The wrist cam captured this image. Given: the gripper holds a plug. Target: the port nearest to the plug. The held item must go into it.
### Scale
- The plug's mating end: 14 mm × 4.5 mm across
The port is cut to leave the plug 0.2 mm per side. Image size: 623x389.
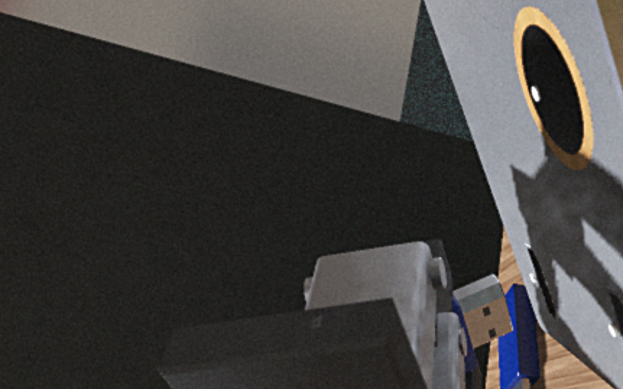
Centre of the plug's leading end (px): (505, 306)
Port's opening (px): (542, 283)
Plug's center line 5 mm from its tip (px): (481, 316)
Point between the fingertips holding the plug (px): (431, 318)
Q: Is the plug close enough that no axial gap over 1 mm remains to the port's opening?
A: No
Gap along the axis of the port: 8.4 mm
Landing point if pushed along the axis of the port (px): (543, 289)
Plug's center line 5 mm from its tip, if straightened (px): (481, 316)
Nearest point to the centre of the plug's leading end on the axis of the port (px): (503, 300)
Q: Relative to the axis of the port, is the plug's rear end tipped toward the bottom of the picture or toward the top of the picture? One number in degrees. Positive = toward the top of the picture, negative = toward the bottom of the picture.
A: 0
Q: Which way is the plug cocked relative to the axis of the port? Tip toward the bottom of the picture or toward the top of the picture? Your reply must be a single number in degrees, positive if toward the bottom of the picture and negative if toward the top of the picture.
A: 0
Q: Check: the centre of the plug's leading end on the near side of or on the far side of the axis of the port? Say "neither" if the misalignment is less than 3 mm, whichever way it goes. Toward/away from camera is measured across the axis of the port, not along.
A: neither
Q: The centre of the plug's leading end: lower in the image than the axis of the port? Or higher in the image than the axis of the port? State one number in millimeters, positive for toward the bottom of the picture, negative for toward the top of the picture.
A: 1.1
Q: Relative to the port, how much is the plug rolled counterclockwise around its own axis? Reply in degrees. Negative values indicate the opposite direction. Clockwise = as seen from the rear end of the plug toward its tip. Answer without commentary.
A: -26
